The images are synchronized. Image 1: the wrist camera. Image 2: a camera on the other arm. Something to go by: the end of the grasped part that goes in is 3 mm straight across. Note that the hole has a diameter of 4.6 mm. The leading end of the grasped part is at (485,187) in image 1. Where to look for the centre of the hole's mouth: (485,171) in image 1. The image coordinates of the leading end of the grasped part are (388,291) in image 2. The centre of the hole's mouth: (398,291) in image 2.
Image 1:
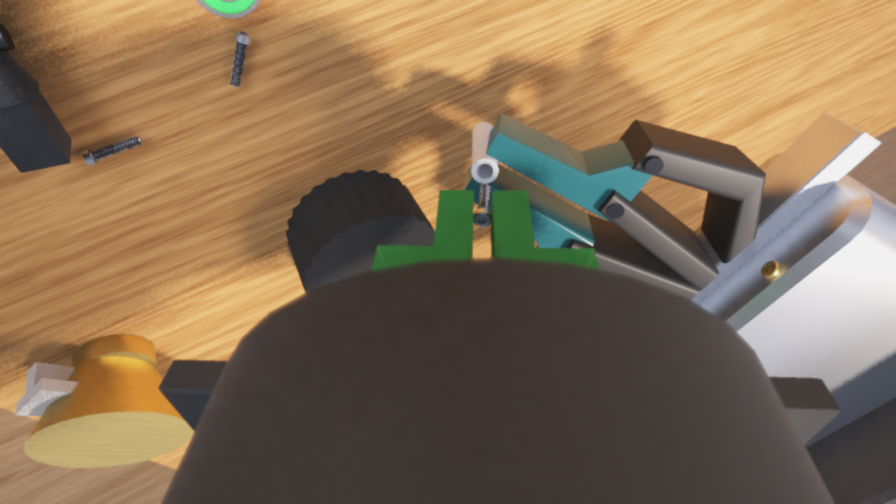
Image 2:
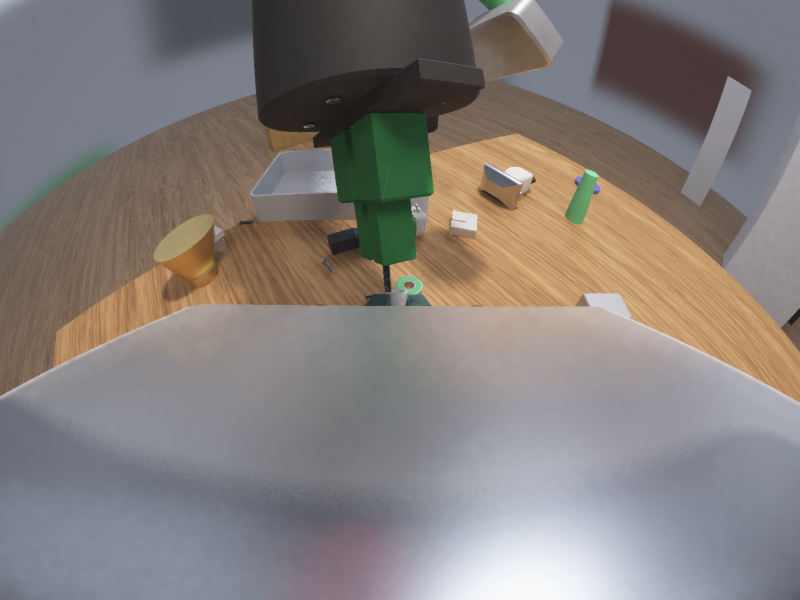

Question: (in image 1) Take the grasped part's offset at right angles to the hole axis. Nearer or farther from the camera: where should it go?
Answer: nearer
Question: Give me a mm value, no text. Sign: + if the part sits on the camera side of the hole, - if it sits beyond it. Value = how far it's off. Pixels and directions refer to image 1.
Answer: -5
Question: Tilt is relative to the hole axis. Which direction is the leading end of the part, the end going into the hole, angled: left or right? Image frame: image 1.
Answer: right
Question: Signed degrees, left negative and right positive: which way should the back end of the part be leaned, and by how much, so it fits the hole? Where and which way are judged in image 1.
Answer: +4°
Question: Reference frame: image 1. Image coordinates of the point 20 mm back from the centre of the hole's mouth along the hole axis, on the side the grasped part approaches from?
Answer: (486,208)
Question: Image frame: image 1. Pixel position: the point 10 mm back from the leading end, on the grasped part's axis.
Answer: (483,207)
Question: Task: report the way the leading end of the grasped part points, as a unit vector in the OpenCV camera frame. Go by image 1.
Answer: [0.11, -0.62, 0.78]
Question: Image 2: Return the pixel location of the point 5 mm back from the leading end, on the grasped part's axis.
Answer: (387,279)
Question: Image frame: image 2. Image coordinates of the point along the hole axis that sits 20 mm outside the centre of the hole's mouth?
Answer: (398,241)
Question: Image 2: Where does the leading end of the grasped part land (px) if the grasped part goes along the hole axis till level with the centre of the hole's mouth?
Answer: (388,292)
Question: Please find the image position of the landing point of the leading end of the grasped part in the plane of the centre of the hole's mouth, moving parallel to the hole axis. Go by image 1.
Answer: (485,186)
